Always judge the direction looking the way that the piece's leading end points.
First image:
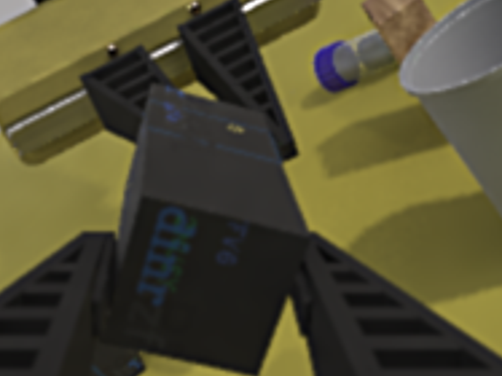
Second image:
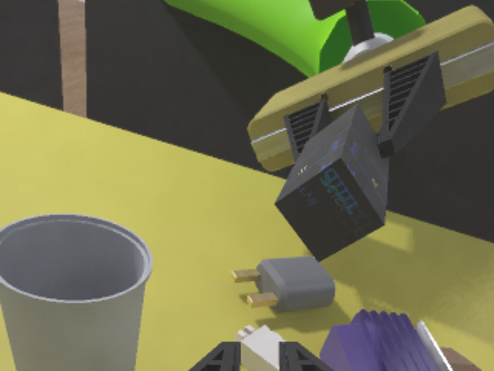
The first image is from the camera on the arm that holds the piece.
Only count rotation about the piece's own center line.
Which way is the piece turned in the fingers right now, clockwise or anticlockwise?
Clockwise

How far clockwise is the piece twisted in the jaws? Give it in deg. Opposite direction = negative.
16
